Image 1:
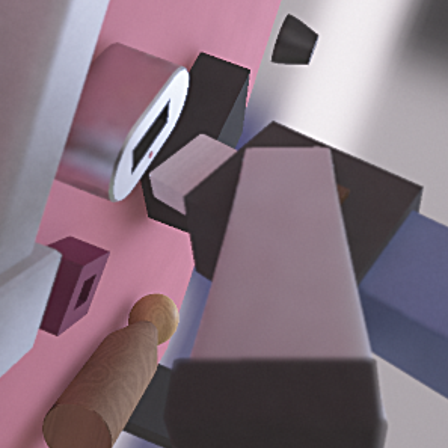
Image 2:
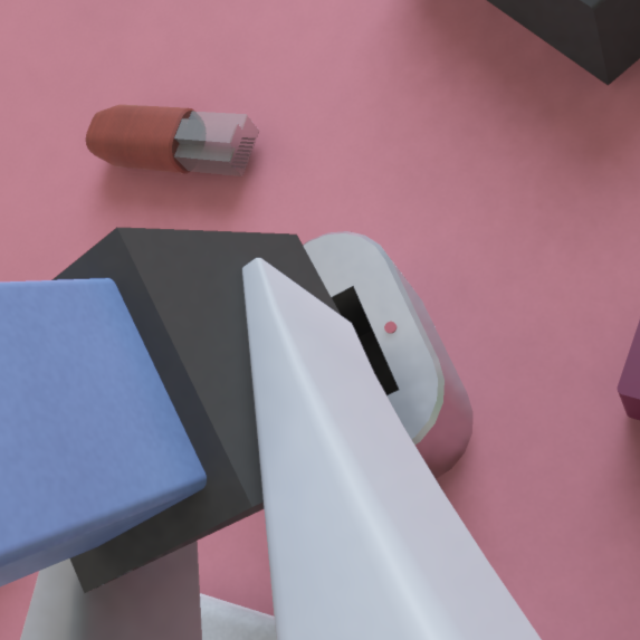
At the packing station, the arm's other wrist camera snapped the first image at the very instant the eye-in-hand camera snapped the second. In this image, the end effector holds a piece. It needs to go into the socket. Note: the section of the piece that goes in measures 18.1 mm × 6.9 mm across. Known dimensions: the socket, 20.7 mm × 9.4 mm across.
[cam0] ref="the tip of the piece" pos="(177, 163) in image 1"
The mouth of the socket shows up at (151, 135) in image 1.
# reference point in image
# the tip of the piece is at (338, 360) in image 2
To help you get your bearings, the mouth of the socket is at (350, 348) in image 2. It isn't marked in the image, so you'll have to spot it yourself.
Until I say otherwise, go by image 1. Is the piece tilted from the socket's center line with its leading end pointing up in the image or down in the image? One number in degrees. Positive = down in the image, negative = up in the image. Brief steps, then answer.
Leading end at (177, 163)
50 mm back along its center line: (354, 258)
If it were straight, that would be at (370, 236)
The difference has a component of 22.6 px down in the image
At about 4.61 px/mm, that's 22.6 / 4.61 = 4.9 mm
Its rear end leans asin(4.9 / 50) = 6° that way, so its leading end points up in the image
Answer: -6

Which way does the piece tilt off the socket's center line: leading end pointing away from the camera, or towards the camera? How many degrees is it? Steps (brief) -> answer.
If it were straight, the piece would be seen about 78° from end-on
It's seen about 54° from end-on
Its rear end leans 78 - 54 = 24° towards the camera, so its leading end points away from the camera
Answer: 24 degrees away

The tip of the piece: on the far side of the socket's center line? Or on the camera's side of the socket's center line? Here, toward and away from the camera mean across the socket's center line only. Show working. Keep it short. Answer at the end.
Image 1: leading end at (177, 163), socket at (151, 135)
Image 2: leading end at (338, 360), socket at (350, 348)
Let g be the gap along the axis, d the offset away from image 1's camera, and s the offset downward in image 1
s ≈ 4.2 mm
In image 1 it looks 8.3 mm out along the axis: 0.96 g + 0.27 d = 8.3
In image 2 it looks 2.5 mm across the axis (down is positive): -0.95 d - 0.31 s = 2.5
Solving: g = 9.8 mm, d = -4.0 mm
Answer: Camera's side

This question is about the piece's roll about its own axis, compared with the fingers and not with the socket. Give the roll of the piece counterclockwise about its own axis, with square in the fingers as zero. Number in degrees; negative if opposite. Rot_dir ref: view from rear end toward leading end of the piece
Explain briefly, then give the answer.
Across its leading end, its midline runs from (151, 183) to (201, 144)
Square in the fingers, that would run from (151, 184) to (201, 144)
So it's rolled about 1° clockwise
Answer: -1

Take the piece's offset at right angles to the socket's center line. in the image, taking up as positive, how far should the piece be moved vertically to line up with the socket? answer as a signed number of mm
+4.2 mm

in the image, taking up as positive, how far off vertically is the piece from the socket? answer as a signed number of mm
-4.2 mm

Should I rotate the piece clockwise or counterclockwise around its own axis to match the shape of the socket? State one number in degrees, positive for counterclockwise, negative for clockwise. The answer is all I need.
1
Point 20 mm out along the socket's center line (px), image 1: (224, 162)
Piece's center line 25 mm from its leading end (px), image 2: (256, 379)
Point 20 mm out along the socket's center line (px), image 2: (303, 304)
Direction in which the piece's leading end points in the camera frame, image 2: [0.56, -0.04, 0.83]
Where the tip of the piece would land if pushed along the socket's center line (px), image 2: (360, 379)
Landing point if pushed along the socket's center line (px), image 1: (140, 149)

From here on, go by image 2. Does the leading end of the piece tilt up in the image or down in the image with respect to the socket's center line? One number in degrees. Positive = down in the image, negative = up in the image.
-23

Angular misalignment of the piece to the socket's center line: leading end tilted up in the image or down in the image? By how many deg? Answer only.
23 degrees up

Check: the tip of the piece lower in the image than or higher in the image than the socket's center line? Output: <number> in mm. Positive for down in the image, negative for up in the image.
5.6

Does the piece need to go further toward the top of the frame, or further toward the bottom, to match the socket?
Further toward the top
